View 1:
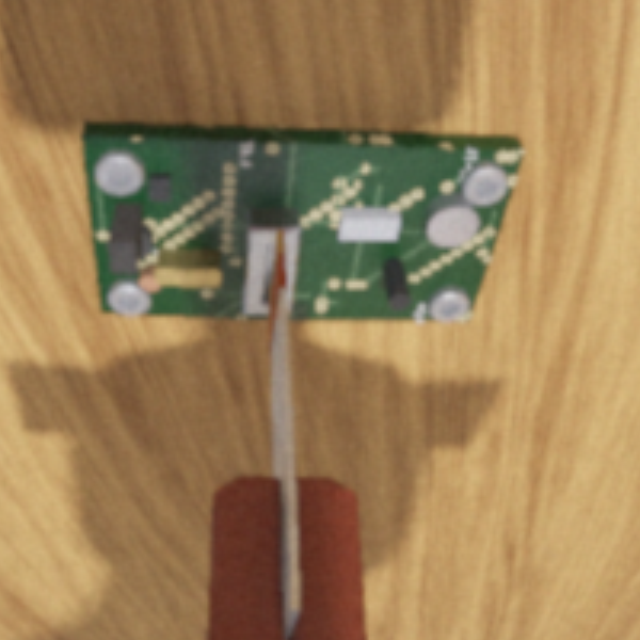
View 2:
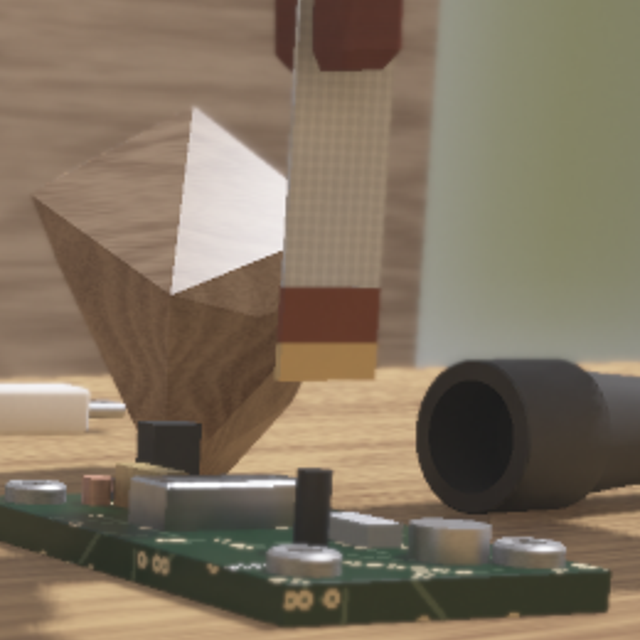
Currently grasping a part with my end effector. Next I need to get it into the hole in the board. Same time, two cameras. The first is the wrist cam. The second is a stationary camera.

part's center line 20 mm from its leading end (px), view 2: (336, 192)
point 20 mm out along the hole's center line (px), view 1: (274, 381)
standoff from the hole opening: 0.0103 m
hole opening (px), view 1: (270, 275)
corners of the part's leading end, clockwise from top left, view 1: (276, 230), (284, 230), (275, 296), (268, 295)
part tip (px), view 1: (276, 264)
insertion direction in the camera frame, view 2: [-0.03, 0.99, 0.16]
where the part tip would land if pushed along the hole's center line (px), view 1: (273, 213)
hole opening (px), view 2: (223, 478)
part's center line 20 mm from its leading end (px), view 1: (280, 387)
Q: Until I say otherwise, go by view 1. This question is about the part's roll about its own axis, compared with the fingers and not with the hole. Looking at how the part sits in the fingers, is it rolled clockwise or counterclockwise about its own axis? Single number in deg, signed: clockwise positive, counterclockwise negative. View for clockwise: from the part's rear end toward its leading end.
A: 0
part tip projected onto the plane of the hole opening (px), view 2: (319, 475)
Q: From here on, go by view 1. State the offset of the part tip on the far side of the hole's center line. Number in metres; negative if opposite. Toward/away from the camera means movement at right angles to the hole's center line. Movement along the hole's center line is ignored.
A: -0.0122
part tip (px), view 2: (325, 380)
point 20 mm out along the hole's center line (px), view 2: (233, 288)
